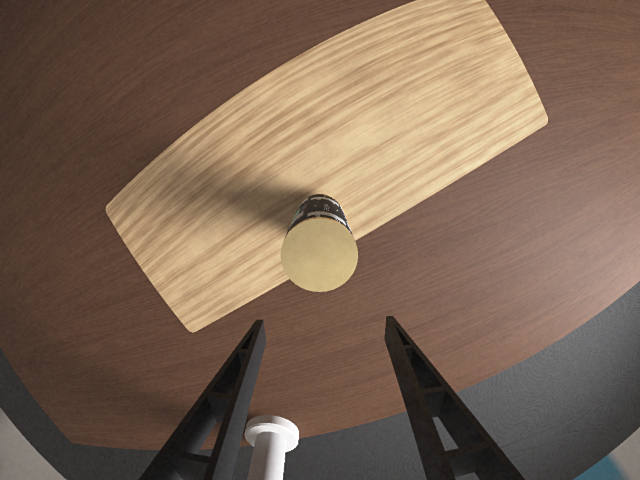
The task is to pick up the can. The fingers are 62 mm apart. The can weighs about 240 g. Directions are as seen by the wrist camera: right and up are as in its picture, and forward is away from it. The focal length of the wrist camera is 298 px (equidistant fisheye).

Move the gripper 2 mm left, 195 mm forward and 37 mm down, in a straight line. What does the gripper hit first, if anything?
Nothing

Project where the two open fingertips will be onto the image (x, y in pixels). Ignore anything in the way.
(293, 311) and (346, 310)

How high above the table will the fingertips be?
20 mm
